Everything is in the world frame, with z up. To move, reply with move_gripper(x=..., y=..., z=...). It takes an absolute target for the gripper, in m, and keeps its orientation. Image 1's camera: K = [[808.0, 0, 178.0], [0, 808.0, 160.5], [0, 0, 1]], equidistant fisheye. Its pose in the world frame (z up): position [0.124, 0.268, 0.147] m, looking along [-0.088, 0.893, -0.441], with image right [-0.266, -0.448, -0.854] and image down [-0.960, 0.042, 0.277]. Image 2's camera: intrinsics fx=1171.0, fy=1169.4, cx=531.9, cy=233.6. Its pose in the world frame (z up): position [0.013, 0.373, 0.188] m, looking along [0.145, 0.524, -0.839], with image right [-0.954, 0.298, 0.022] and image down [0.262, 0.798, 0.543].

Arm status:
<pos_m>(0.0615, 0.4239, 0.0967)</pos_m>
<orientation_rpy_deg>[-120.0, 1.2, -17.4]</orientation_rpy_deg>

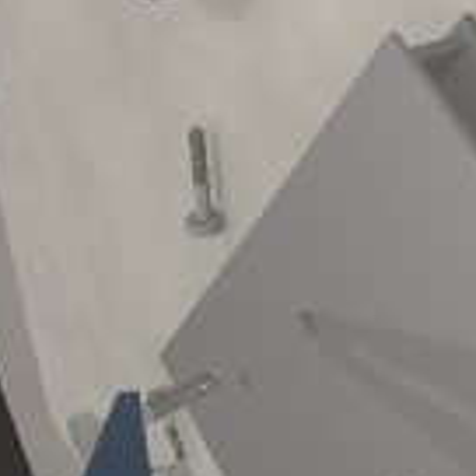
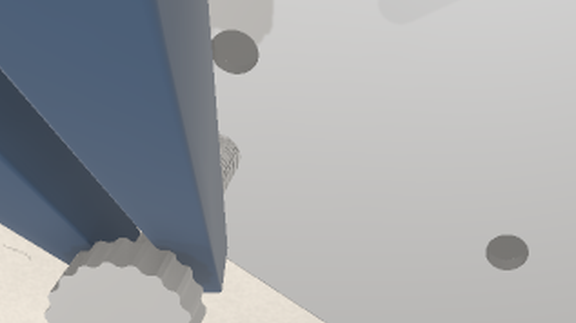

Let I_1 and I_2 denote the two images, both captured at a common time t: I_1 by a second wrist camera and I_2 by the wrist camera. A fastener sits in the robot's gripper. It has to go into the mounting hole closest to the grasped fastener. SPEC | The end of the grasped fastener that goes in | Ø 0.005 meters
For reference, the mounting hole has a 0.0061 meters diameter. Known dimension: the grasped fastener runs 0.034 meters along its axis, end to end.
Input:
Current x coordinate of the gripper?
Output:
0.0615 m
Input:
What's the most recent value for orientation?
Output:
[-120.0, 1.2, -17.4]
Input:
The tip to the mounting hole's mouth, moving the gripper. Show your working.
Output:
Now at (0.0615, 0.4239, 0.0967)
Move by (0.0032, -0.0010, -0.0266)
x: 0.0615 + 0.0032 = 0.0647
y: 0.4239 - 0.0010 = 0.4229
z: 0.0967 - 0.0266 = 0.0701
Final answer: move_gripper(x=0.0647, y=0.4229, z=0.0701)
